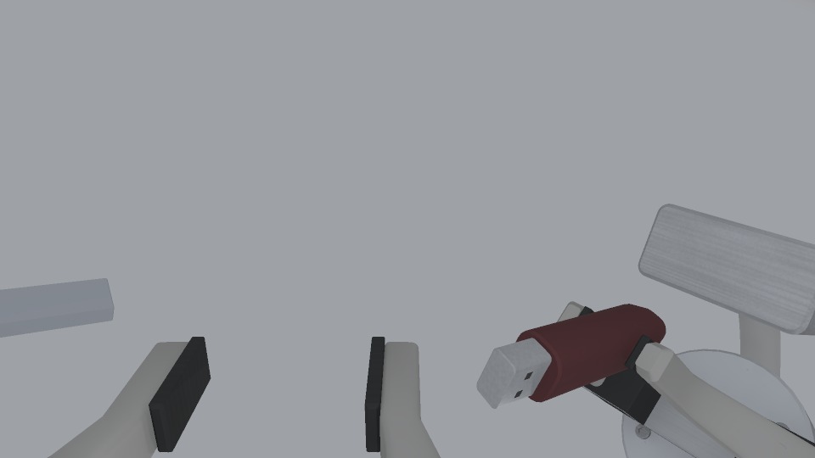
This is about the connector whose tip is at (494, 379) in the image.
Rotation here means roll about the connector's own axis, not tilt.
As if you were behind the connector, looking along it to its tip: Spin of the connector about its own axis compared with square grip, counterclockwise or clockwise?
Counterclockwise
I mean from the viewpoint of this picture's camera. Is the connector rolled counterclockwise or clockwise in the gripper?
Clockwise
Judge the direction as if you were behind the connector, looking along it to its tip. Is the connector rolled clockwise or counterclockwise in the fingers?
Counterclockwise
